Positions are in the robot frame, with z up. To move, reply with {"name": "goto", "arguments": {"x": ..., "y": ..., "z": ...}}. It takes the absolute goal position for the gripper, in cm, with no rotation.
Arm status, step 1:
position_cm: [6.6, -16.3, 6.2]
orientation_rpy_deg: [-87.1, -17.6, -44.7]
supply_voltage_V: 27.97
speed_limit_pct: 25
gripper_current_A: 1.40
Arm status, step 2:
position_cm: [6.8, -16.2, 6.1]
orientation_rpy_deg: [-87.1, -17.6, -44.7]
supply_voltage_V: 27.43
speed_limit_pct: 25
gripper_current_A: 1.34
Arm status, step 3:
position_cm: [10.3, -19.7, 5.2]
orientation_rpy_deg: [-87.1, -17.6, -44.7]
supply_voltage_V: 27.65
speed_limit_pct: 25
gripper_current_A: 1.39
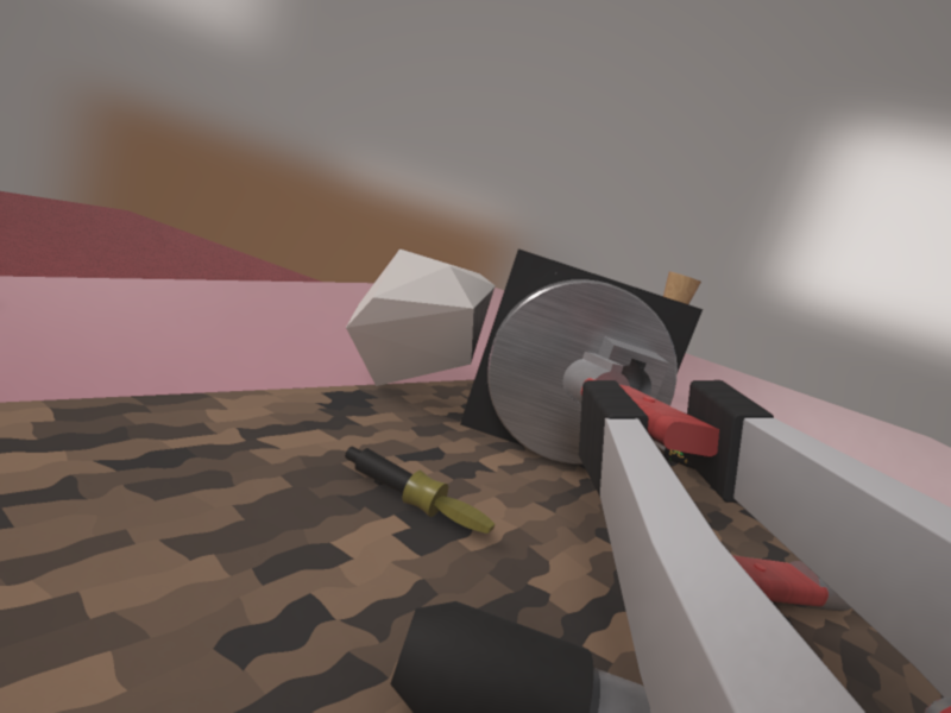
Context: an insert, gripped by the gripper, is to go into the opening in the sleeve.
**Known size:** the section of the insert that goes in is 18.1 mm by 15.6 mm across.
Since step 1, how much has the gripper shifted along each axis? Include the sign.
[3.7, -3.4, -1.0]
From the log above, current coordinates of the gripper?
[10.3, -19.7, 5.2]
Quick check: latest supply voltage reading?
27.65 V
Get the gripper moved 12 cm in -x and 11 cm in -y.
{"name": "goto", "arguments": {"x": -1.7, "y": -30.7, "z": 5.2}}
